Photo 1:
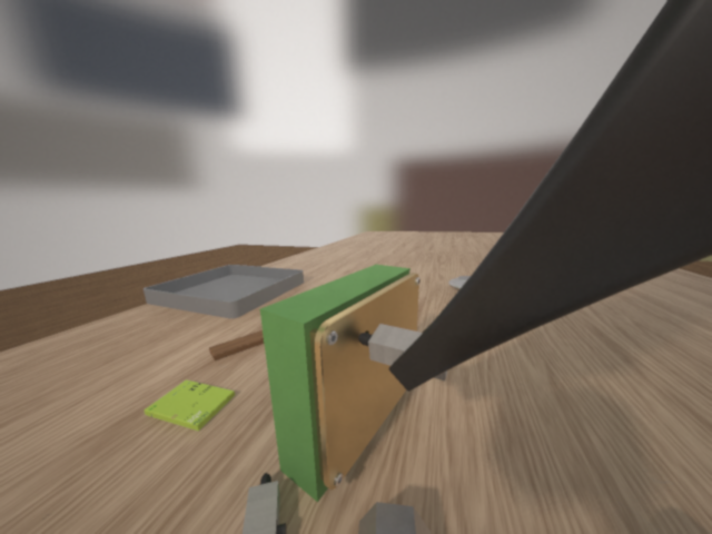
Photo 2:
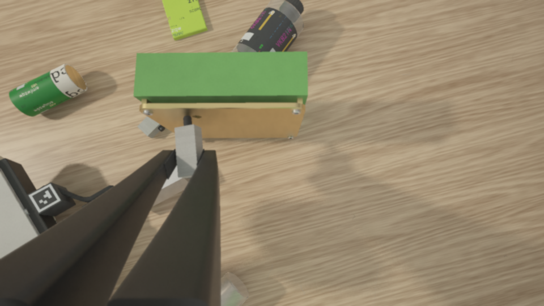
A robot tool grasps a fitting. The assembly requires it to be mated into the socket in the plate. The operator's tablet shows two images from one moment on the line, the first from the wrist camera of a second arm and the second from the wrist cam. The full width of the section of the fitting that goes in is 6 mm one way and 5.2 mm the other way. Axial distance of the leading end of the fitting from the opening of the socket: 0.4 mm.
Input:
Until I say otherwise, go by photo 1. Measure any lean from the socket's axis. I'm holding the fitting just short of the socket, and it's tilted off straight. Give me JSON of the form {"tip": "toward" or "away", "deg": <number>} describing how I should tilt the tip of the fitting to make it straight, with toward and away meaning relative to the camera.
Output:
{"tip": "away", "deg": 5.8}
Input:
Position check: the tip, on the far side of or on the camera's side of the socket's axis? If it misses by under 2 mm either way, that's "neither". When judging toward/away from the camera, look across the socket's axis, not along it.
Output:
Camera's side
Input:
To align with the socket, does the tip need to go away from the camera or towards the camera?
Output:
Away
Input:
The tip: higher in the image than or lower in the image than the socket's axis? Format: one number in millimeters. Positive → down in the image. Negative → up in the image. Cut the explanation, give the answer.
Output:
1.4
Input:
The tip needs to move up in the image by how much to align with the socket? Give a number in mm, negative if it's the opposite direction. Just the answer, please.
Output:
1.4
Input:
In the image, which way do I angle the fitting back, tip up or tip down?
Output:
Tip up
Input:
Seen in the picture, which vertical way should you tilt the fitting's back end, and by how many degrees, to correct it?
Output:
Down, 3.6°
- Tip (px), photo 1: (360, 337)
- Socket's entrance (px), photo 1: (366, 336)
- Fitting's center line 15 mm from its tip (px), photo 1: (392, 345)
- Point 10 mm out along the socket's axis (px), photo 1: (385, 342)
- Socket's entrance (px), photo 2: (196, 116)
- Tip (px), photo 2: (187, 116)
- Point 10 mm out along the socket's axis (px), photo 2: (196, 132)
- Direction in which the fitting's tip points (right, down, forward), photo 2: [-0.12, -0.98, 0.15]
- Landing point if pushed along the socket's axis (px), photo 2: (187, 115)
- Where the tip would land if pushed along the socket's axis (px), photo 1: (359, 337)
